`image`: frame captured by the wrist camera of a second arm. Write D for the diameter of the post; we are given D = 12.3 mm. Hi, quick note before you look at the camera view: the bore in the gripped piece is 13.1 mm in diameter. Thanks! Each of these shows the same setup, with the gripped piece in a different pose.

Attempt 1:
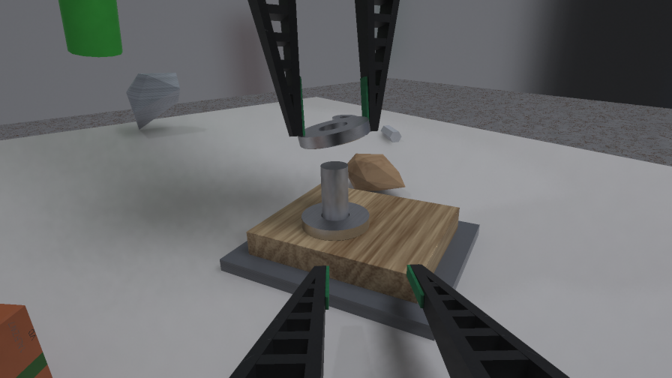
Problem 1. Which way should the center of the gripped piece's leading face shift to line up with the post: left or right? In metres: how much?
left, 0.0007 m
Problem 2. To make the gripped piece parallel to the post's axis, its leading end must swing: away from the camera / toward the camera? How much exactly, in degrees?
away, 2°
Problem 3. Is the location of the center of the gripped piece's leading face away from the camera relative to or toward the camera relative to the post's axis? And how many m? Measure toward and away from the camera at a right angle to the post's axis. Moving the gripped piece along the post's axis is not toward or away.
away, 0.0024 m
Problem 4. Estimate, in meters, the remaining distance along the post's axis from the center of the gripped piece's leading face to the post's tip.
0.0119 m

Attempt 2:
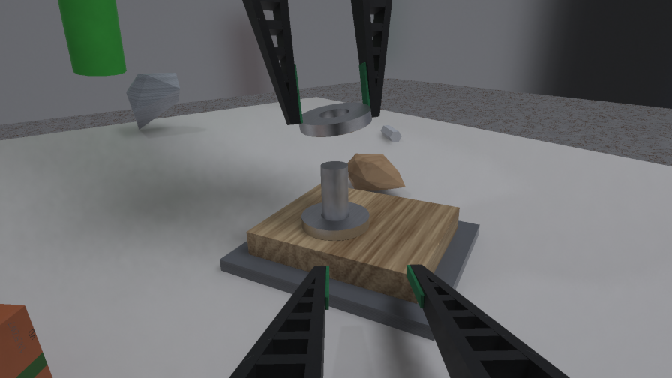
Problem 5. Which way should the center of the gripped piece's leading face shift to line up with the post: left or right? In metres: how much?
left, 0.0012 m
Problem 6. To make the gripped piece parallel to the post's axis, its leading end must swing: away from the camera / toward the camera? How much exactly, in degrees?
toward, 4°
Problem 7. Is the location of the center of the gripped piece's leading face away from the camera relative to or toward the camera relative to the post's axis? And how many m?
away, 0.0039 m
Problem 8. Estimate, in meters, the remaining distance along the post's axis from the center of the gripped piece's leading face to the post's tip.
0.0174 m

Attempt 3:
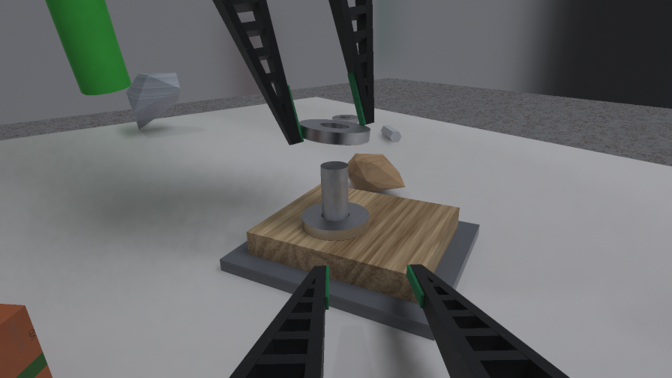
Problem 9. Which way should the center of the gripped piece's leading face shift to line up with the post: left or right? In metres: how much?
left, 0.0001 m
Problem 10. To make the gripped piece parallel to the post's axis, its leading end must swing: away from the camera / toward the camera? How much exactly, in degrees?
away, 3°
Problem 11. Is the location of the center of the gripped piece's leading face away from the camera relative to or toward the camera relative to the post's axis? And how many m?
away, 0.0052 m
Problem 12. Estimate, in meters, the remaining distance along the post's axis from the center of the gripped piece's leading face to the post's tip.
0.0115 m
